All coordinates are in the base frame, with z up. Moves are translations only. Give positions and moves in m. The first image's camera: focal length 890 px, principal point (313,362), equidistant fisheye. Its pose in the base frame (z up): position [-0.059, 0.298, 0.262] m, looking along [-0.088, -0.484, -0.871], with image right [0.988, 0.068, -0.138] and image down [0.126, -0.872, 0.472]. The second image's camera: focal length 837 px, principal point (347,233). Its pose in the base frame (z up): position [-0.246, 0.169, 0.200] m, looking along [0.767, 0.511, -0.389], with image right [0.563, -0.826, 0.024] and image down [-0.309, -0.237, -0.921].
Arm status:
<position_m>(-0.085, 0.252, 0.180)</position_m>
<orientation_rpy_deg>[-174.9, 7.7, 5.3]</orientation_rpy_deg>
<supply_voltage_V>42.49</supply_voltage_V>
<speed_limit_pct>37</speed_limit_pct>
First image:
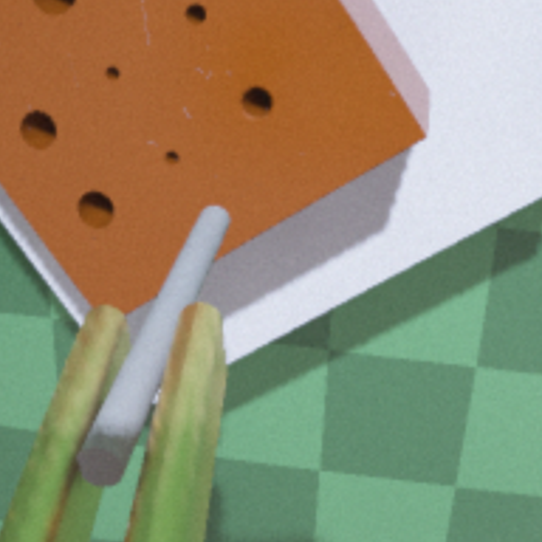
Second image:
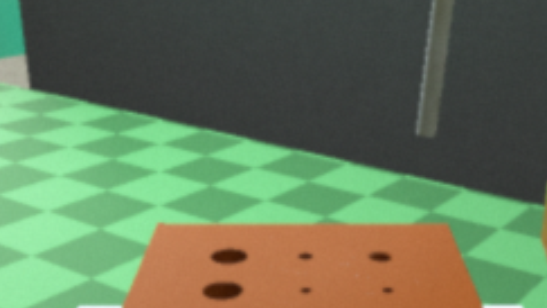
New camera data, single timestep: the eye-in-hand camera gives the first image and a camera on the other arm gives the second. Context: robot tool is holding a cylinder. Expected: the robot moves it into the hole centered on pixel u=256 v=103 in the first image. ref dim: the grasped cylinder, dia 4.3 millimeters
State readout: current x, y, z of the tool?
(-0.085, 0.252, 0.180)

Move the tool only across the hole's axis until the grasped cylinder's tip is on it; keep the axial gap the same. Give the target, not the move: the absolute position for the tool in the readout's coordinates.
(-0.086, 0.262, 0.180)

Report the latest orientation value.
[-174.9, 7.7, 5.3]
